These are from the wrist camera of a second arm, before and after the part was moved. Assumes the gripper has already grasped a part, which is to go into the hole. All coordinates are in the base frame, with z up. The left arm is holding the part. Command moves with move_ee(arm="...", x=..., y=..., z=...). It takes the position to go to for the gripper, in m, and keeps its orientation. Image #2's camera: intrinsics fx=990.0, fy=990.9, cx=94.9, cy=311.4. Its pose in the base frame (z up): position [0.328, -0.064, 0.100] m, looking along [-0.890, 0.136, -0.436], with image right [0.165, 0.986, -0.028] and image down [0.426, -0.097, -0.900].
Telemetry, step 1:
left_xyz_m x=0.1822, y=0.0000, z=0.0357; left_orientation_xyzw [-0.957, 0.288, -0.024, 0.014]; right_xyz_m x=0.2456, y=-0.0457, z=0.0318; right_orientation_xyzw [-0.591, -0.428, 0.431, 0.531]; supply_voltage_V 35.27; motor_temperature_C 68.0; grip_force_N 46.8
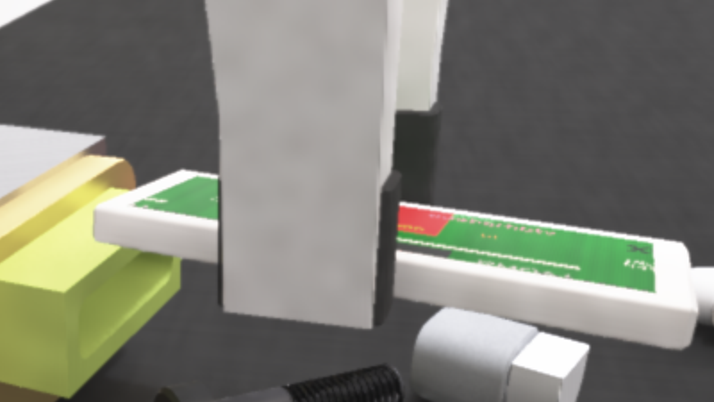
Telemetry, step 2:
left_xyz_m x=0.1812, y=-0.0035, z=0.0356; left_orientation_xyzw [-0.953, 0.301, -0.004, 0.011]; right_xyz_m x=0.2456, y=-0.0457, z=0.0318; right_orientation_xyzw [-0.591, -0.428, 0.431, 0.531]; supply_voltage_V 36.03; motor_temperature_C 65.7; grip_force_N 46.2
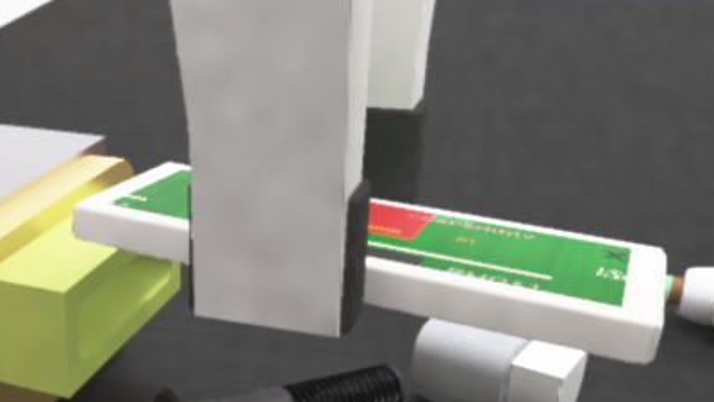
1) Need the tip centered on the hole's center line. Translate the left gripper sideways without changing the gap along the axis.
move_ee(arm="left", x=0.1771, y=-0.0004, z=0.0146)
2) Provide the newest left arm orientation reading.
[-0.953, 0.301, -0.004, 0.011]
